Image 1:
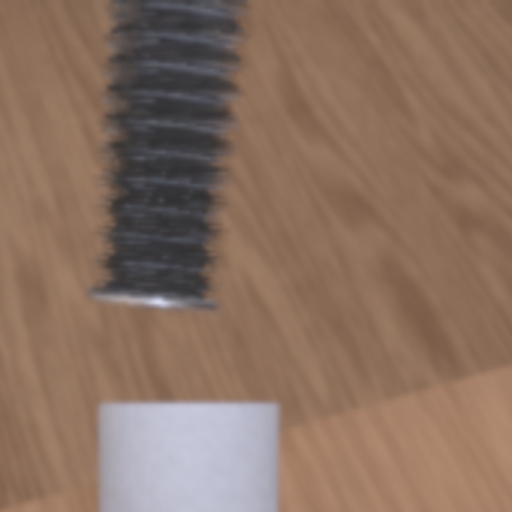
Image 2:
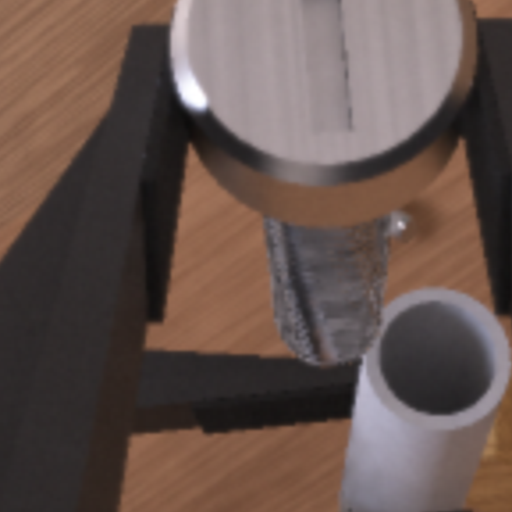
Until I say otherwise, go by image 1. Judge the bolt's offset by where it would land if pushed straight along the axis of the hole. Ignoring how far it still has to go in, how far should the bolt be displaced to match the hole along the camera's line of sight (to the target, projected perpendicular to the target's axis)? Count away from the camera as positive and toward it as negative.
+10.1 mm

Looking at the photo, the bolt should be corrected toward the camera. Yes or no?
No

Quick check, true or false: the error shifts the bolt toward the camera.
True

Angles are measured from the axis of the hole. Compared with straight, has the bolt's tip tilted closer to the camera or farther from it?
Farther from the camera.

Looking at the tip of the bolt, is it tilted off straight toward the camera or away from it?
Away

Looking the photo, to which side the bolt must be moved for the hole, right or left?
Right

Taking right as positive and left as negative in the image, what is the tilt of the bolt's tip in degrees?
-5°

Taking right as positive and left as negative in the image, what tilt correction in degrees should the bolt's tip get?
5°

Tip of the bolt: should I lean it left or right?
Right.
